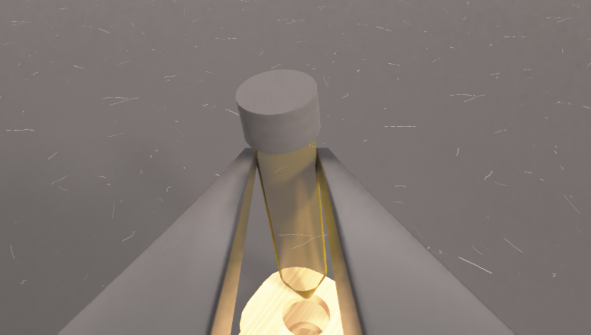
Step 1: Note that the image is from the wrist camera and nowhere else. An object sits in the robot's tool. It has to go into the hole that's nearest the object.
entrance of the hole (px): (306,314)
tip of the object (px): (306,294)
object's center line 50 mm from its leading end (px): (292,198)
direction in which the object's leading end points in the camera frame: [0.11, 0.76, 0.64]
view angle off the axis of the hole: 29 deg
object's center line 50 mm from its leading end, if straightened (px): (311,200)
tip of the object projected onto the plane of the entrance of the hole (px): (306,298)
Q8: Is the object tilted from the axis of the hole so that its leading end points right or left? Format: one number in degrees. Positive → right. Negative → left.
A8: 7
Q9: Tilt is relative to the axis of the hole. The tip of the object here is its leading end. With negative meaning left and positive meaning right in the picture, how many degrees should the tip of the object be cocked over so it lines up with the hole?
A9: -7°
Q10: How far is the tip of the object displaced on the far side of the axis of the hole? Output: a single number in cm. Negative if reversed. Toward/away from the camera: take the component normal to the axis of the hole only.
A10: 0.64
